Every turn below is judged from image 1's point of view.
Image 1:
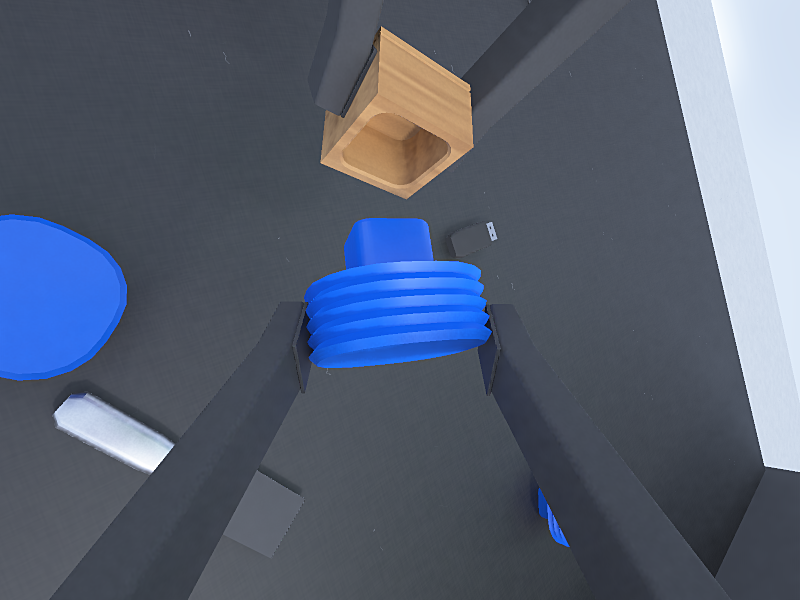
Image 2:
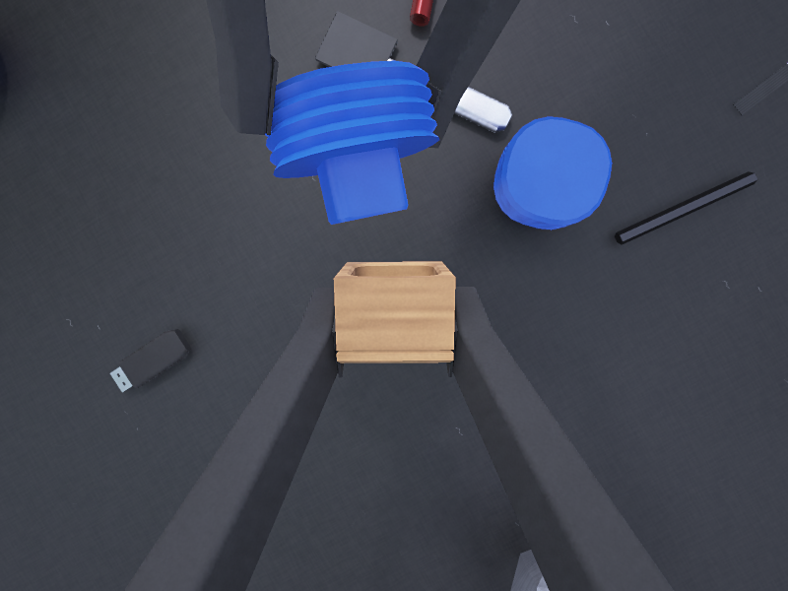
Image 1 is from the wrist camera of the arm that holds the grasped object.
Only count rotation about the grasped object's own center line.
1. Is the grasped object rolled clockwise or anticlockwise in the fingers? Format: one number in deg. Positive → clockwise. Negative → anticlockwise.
17.1
